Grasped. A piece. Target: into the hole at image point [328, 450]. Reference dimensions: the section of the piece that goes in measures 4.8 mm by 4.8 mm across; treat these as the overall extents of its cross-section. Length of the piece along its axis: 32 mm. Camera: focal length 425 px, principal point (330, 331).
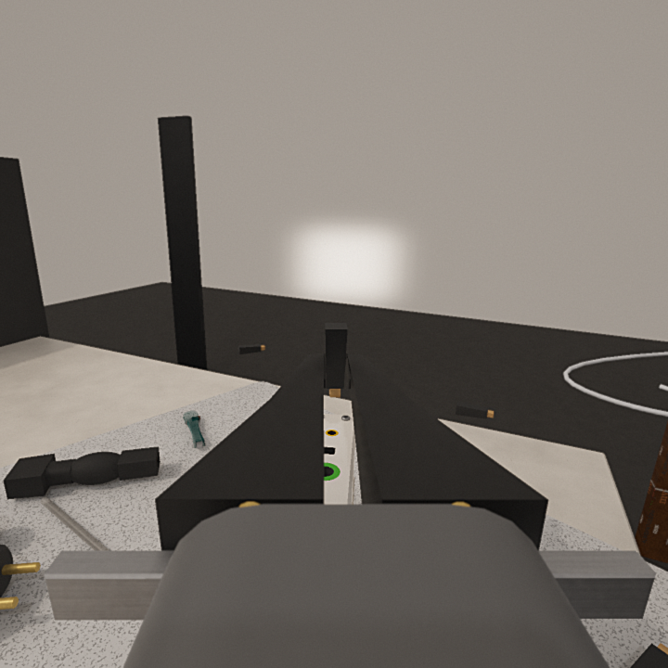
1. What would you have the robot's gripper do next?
Turn the piece 6° clockwise, as seen from its back end. Shift the piece 0.0020 m left and 0.0108 m toward the camera. Then slide it straight in.
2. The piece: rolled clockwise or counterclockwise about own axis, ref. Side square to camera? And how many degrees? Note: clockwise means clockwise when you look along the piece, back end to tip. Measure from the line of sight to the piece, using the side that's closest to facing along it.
Can't tell exactly from this view: somewhere between 23° clockwise and 16° counterclockwise. I'd look again from closer, or from another side.
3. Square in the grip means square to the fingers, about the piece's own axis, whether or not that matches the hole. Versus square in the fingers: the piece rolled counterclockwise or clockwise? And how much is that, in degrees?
Unclear from this view: probably between 12° clockwise and 27° counterclockwise. A closer look or another angle would help.
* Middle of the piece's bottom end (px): (334, 395)
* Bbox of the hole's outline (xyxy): [321, 446, 335, 454]
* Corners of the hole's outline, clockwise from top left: (323, 446), (335, 447), (334, 454), (321, 453)
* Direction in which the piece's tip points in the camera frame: [-0.01, 0.96, 0.29]
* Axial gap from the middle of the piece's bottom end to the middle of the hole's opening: 0.0216 m
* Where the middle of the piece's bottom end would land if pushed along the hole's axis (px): (333, 437)
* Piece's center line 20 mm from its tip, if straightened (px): (336, 353)
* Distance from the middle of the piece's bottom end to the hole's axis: 0.0110 m
